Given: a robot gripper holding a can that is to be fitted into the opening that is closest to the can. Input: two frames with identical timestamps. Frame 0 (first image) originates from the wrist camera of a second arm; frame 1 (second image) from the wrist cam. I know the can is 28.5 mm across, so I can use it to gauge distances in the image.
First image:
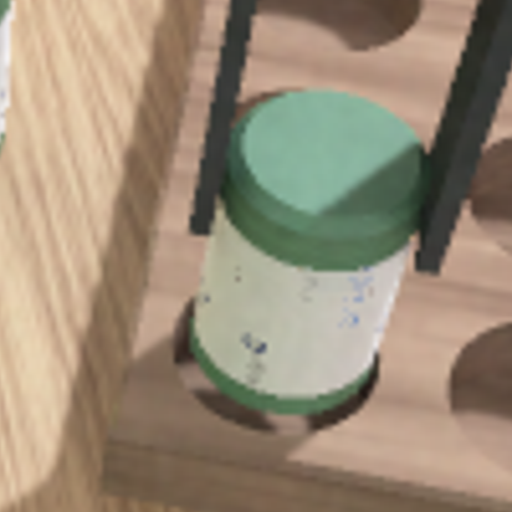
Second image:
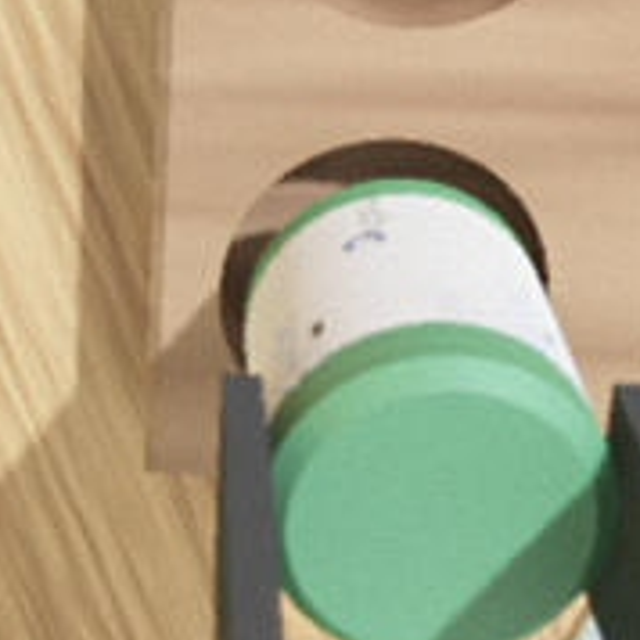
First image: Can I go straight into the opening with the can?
Yes. It's lined up and straight, so push it straight in.
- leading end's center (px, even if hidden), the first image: x=279, y=350
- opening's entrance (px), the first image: x=276, y=351
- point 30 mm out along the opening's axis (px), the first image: x=310, y=218
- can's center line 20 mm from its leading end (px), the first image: x=302, y=263
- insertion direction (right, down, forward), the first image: [-0.04, 0.54, 0.84]
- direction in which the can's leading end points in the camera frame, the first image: [-0.04, 0.54, 0.84]
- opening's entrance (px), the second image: x=383, y=295
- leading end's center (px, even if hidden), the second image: x=388, y=307
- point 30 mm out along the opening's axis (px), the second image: x=416, y=438
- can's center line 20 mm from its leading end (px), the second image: x=410, y=398
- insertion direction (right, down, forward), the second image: [0.02, -0.45, 0.89]
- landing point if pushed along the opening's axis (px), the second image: x=387, y=302
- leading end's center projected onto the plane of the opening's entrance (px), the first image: x=278, y=355
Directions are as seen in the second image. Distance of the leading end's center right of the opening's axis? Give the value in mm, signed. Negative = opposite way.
0.2
